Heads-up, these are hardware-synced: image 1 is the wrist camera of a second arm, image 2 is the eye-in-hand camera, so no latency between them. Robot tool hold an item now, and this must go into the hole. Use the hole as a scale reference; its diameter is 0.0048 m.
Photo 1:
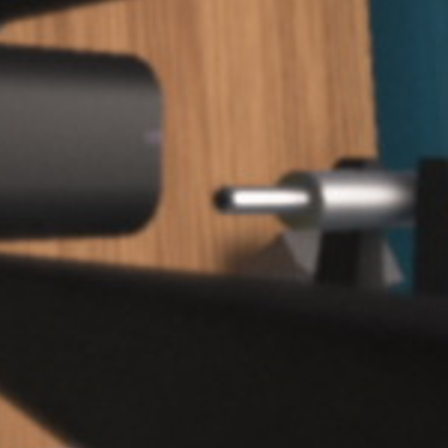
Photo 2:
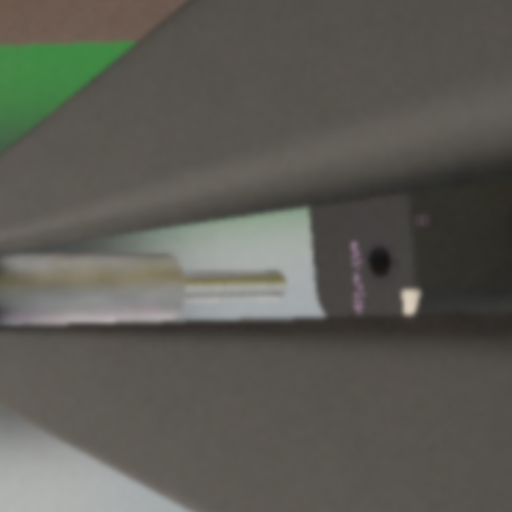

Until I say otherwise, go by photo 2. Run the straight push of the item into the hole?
No. Tilt the item's tail end 3° down in the image, pivoting on its tip. Shift the item 2.1 mm up in the image and 2.7 mm away from the camera. Then push it straight in.
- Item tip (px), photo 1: (221, 200)
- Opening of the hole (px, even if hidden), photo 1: (104, 180)
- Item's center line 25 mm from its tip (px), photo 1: (324, 200)
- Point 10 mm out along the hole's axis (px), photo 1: (159, 180)
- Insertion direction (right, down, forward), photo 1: [-0.80, 0.00, -0.60]
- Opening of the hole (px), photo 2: (380, 261)
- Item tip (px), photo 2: (280, 284)
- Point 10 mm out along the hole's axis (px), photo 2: (324, 265)
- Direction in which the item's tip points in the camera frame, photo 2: [0.92, -0.01, 0.40]
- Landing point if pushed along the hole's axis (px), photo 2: (394, 274)
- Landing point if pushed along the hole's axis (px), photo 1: (116, 202)
